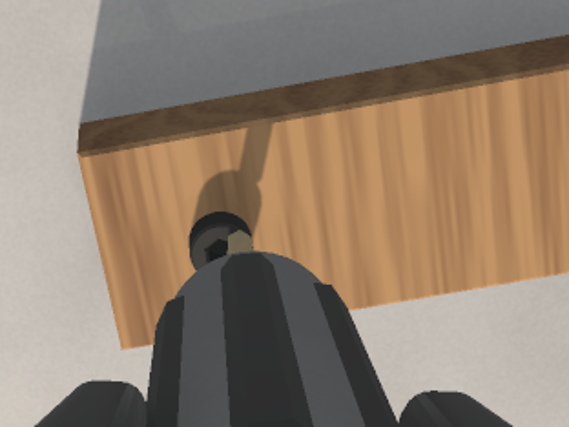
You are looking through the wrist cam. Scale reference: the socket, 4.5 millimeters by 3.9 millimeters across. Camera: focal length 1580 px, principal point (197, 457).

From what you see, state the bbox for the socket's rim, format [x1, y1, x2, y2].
[207, 240, 236, 267]
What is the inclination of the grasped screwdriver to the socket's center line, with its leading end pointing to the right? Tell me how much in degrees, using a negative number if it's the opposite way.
0
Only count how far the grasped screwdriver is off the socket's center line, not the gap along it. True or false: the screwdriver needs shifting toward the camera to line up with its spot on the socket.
False
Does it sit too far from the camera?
No.
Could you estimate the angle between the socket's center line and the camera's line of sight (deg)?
24°
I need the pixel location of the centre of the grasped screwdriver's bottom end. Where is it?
(239, 242)
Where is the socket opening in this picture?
(221, 254)
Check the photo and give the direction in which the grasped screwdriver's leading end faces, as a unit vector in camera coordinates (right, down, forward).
[0.00, -0.29, 0.96]
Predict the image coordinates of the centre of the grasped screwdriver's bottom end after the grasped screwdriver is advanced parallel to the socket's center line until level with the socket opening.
(238, 241)
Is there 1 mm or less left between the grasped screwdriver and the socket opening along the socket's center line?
Yes
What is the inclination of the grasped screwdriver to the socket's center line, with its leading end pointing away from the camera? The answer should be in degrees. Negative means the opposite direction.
15
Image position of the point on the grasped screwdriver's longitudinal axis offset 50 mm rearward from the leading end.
(249, 313)
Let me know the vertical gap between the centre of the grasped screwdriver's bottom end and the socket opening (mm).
0.6 mm
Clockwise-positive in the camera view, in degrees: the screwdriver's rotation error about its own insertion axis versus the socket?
12°
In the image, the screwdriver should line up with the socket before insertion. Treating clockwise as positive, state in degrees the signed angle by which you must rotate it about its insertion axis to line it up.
-12°
